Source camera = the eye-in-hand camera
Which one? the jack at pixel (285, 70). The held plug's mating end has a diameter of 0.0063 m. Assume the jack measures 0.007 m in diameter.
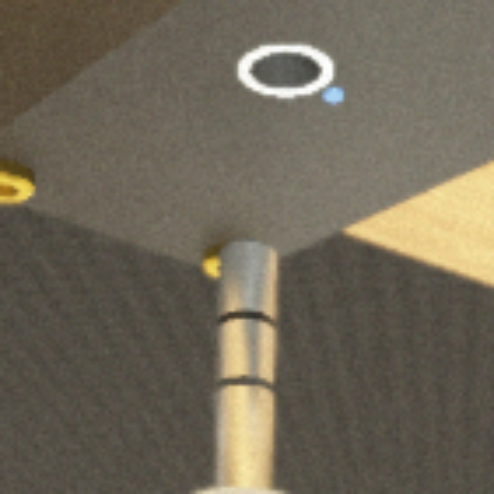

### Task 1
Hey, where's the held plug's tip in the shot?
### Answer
[247, 247]
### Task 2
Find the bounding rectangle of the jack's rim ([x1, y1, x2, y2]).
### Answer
[249, 50, 322, 89]
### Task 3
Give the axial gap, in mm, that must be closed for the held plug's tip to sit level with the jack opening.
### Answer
6.9 mm
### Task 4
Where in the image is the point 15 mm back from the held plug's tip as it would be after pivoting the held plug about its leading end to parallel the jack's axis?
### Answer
[245, 378]
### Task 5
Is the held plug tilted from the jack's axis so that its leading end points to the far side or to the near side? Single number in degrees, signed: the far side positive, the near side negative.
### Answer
4
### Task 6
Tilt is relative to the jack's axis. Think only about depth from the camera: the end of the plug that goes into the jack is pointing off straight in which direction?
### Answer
Away from the camera
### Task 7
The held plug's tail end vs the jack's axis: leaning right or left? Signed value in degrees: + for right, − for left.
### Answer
0
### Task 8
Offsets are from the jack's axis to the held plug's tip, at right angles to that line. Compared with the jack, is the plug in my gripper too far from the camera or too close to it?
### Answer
It's too far from the camera.
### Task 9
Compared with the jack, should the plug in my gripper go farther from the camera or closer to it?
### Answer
It should go closer to the camera.
